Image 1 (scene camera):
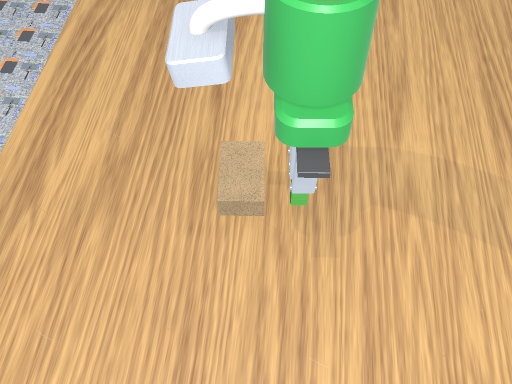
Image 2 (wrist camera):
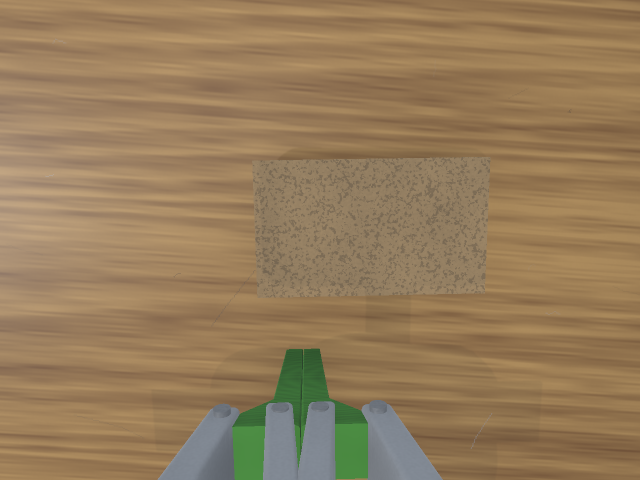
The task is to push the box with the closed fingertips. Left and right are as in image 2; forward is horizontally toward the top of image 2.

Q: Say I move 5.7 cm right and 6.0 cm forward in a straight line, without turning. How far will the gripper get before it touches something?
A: About 3.4 cm
